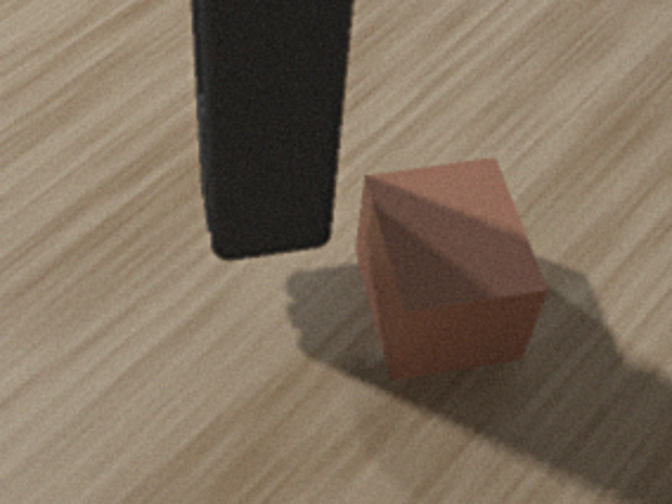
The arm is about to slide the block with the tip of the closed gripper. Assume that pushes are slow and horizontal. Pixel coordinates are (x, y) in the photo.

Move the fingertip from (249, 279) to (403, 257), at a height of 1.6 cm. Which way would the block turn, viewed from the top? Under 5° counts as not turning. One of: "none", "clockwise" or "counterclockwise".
none
